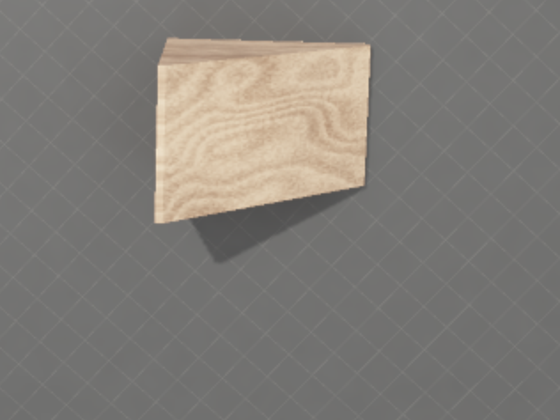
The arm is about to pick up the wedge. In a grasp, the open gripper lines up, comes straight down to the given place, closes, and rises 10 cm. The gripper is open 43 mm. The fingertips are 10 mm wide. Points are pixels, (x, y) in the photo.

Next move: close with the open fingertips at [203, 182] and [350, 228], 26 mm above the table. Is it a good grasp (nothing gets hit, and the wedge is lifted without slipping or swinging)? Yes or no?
No
